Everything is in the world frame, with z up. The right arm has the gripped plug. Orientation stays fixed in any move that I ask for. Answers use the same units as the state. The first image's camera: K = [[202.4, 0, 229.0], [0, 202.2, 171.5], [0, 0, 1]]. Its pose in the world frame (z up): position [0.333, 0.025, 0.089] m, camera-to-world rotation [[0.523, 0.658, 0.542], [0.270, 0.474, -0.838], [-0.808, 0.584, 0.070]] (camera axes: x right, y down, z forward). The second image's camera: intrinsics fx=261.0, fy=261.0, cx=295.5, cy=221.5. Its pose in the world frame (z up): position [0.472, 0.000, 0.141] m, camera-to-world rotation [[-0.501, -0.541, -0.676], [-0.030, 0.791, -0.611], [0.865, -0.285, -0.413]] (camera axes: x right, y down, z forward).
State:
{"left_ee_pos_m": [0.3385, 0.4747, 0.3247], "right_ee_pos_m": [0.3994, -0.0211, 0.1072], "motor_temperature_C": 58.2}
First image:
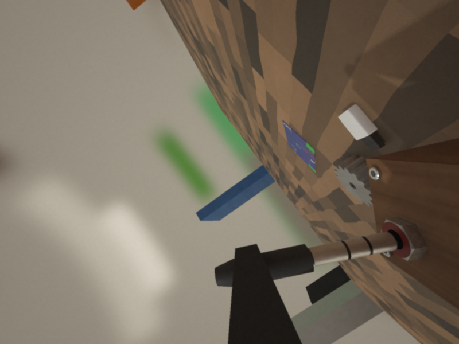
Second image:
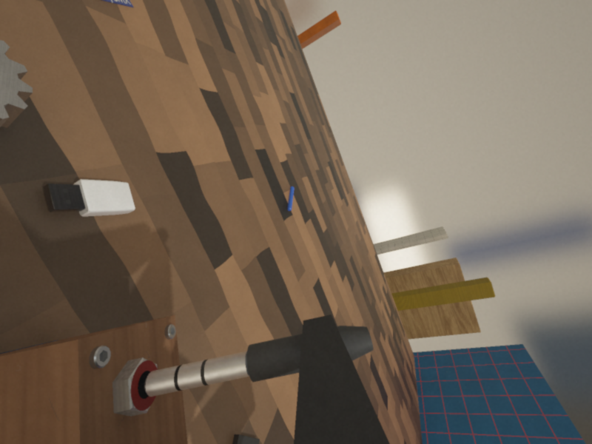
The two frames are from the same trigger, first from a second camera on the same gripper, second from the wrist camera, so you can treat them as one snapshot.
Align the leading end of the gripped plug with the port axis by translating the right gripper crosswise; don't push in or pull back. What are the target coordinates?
[0.3994, -0.0212, 0.1072]

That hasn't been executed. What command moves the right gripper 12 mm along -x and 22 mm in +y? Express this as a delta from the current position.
[-0.0120, 0.0220, 0.0000]
